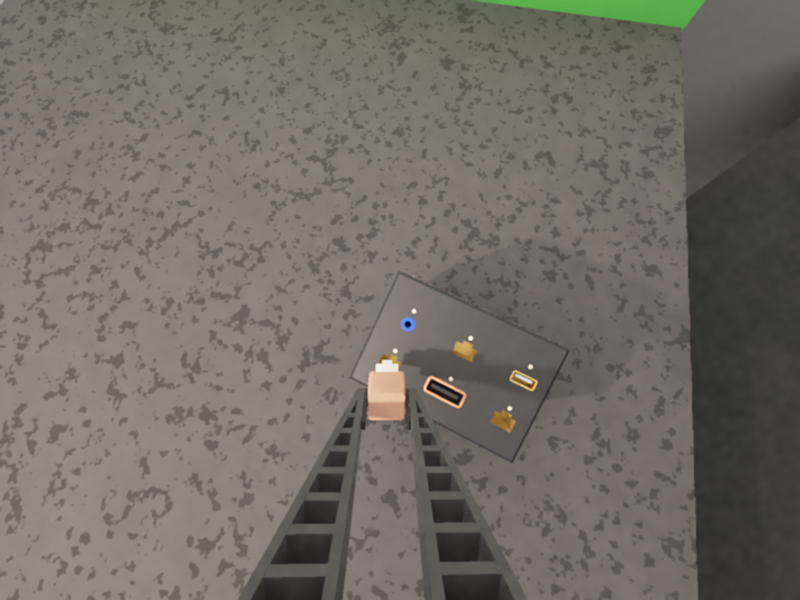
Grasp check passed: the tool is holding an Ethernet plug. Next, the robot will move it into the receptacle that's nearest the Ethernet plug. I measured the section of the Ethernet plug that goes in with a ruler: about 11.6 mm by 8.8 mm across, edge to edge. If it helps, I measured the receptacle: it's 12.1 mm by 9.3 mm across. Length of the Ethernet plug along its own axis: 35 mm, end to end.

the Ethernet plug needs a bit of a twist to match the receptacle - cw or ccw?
cw

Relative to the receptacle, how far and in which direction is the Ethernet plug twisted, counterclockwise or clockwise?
It's twisted 23° counterclockwise.

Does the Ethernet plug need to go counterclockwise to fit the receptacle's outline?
No

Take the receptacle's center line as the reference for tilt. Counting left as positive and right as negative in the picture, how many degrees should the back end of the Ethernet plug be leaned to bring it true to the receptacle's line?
10°

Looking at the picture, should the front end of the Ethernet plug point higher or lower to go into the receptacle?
lower

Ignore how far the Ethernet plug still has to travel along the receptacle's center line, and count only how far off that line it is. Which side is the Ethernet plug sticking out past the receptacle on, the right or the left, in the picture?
right

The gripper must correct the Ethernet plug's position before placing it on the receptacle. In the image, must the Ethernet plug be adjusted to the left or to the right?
To the left
